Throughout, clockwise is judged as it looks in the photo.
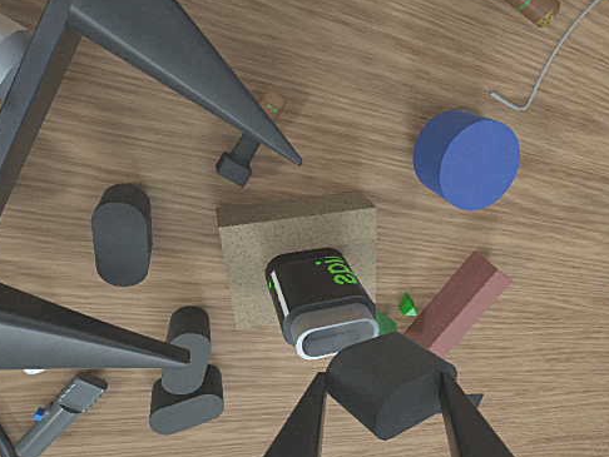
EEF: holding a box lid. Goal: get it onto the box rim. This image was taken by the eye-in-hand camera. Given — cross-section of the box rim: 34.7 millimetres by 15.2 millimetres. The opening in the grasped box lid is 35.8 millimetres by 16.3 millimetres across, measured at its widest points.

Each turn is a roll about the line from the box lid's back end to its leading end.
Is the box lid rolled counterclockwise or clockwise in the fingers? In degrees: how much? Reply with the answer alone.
10° clockwise
